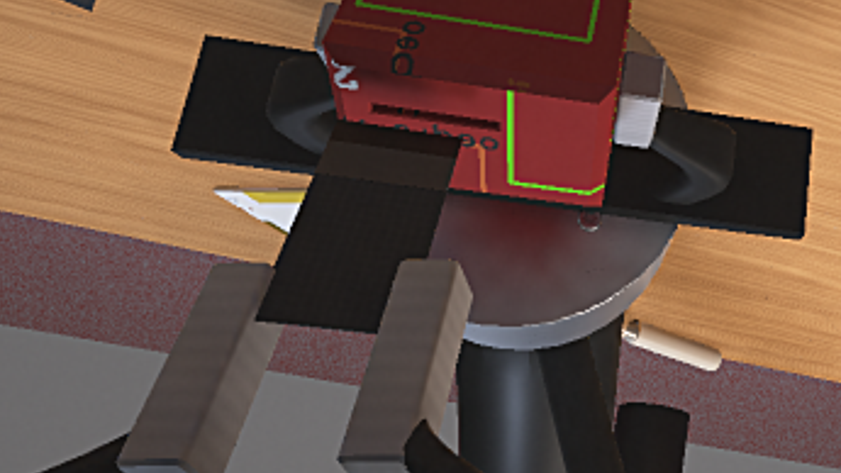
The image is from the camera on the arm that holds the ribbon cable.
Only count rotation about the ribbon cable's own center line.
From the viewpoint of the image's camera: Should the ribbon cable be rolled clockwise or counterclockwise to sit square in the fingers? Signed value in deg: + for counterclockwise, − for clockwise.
14
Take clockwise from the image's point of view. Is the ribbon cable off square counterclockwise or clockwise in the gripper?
clockwise
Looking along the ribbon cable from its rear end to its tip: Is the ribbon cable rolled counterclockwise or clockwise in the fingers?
clockwise
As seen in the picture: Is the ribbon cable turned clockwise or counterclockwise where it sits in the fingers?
clockwise
